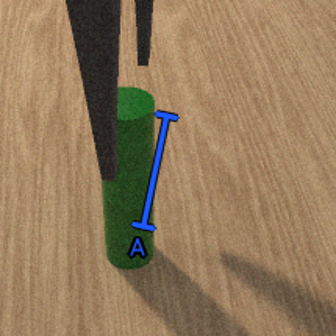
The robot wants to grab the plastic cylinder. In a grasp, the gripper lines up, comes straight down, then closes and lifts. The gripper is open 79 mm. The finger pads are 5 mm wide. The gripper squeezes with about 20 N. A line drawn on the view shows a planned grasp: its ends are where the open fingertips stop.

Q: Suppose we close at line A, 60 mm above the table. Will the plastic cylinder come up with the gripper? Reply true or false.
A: false
